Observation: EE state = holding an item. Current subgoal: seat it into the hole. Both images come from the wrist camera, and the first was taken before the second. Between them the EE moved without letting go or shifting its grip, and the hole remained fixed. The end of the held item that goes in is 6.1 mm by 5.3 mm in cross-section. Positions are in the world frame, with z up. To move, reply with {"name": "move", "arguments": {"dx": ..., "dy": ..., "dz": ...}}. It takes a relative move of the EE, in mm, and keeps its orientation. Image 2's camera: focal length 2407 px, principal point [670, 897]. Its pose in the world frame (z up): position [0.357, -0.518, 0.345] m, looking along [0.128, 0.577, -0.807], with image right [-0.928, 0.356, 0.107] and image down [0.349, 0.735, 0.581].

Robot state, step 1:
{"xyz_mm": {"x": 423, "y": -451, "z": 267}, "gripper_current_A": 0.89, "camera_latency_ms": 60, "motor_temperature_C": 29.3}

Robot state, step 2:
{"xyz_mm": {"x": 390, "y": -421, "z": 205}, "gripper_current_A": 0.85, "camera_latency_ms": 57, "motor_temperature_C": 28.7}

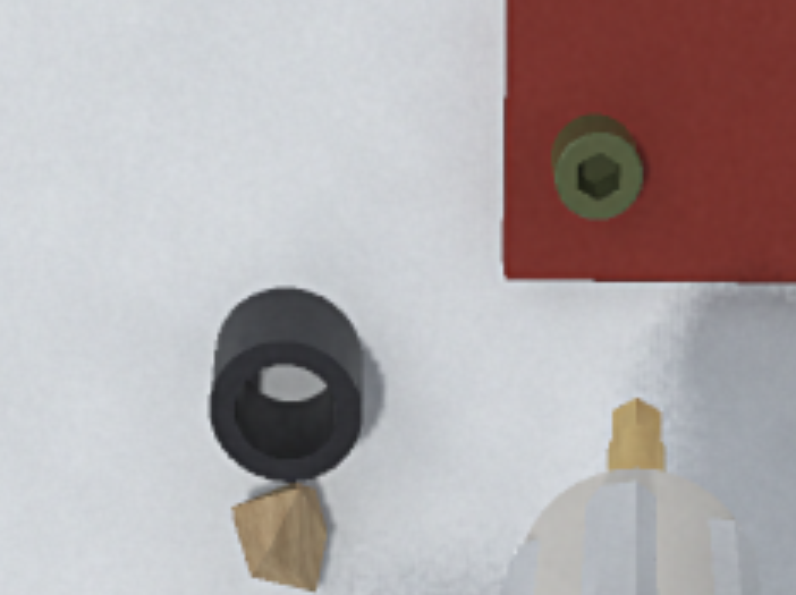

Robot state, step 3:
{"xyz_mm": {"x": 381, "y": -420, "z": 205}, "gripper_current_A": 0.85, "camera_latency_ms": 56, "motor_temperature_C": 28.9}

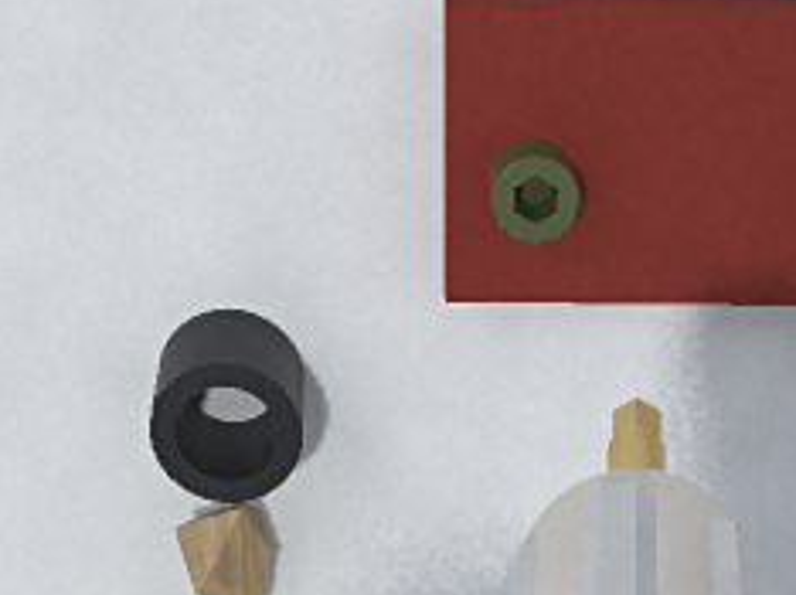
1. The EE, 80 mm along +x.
{"name": "move", "arguments": {"dx": 80, "dy": 0, "dz": 0}}
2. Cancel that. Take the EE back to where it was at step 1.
{"name": "move", "arguments": {"dx": 42, "dy": -31, "dz": 62}}
